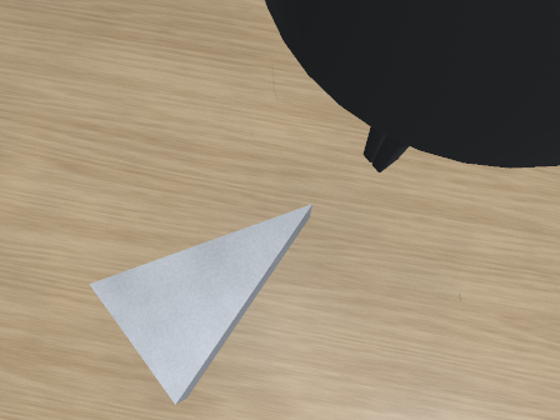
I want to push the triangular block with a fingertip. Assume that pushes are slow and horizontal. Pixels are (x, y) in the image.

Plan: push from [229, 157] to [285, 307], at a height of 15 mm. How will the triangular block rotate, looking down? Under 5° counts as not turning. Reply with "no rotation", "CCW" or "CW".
CW

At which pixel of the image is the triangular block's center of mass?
[198, 297]

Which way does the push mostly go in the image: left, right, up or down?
down
